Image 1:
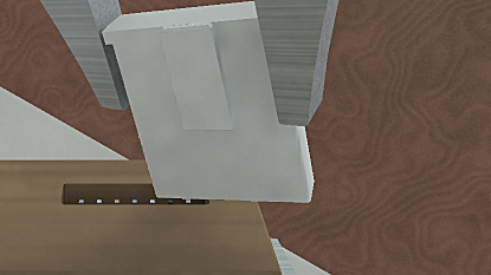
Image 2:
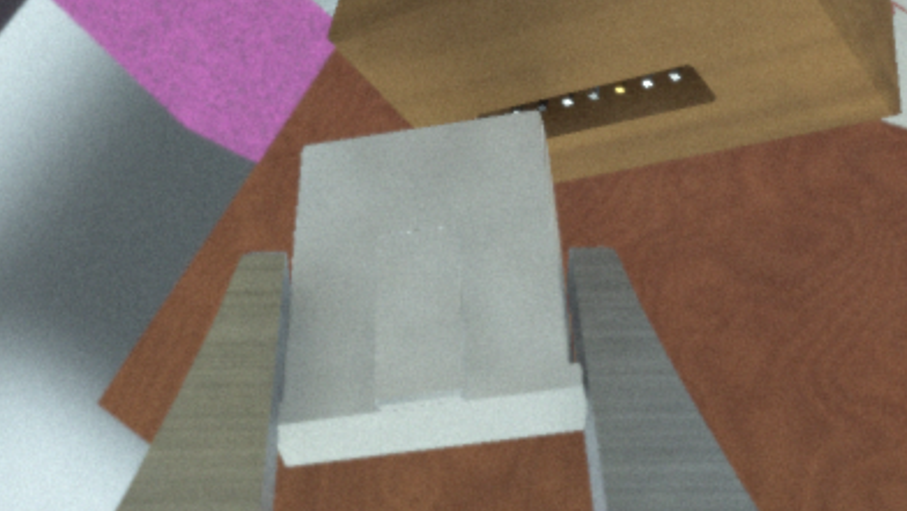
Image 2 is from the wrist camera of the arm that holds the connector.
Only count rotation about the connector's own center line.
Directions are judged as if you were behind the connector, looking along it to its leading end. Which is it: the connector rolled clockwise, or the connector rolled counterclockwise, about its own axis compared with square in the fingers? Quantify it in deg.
11° counterclockwise
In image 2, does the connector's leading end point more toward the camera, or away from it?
away
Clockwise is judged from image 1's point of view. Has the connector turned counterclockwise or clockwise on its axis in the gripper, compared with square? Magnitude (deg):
11° counterclockwise
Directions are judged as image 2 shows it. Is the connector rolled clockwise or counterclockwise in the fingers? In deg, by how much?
11° counterclockwise
